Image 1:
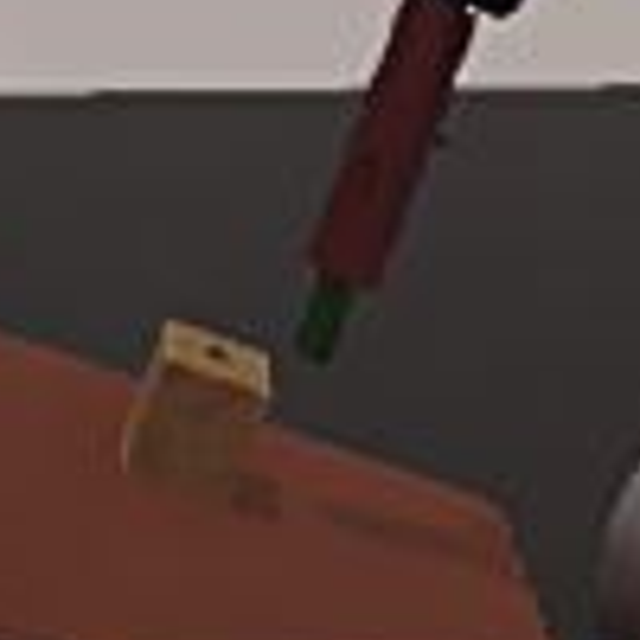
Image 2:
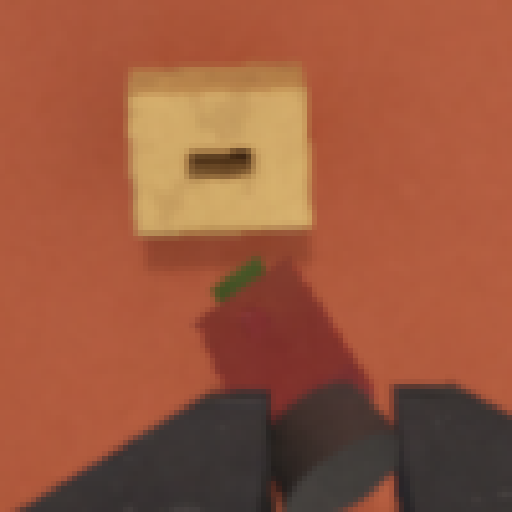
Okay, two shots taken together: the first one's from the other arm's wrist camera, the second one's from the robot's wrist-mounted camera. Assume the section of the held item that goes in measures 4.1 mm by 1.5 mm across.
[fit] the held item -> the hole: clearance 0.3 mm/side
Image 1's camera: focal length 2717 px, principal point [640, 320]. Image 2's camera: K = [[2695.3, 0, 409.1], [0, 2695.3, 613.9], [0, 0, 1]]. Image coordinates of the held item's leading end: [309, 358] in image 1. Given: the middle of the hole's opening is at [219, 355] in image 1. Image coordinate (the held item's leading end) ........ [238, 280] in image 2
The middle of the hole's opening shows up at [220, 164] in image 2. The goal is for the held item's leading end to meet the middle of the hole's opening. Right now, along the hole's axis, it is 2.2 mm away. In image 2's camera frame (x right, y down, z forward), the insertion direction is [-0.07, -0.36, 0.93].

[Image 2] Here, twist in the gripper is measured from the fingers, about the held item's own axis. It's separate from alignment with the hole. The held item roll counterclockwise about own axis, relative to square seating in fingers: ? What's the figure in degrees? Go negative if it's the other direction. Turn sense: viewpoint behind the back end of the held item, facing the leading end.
31

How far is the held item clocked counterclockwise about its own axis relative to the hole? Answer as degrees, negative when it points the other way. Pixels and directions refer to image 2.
31

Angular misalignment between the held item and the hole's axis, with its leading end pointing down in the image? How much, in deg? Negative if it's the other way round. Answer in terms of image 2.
0

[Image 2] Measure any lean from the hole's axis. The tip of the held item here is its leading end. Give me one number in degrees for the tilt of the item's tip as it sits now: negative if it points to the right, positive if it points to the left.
+6°

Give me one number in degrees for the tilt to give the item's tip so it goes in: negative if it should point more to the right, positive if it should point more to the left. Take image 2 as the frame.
-6°

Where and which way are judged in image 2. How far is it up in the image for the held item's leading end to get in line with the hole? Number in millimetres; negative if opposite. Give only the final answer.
7.8

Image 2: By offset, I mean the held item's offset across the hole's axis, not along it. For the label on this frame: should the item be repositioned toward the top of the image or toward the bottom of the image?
Top
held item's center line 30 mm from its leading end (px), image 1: [425, 48]
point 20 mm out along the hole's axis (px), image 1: [300, 151]
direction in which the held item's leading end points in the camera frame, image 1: [-0.36, 0.93, 0.08]
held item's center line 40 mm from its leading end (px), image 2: [325, 442]
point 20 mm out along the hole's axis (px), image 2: [222, 228]
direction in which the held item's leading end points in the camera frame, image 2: [-0.18, -0.34, 0.92]
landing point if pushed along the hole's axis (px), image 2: [238, 272]
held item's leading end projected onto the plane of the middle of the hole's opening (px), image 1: [300, 380]
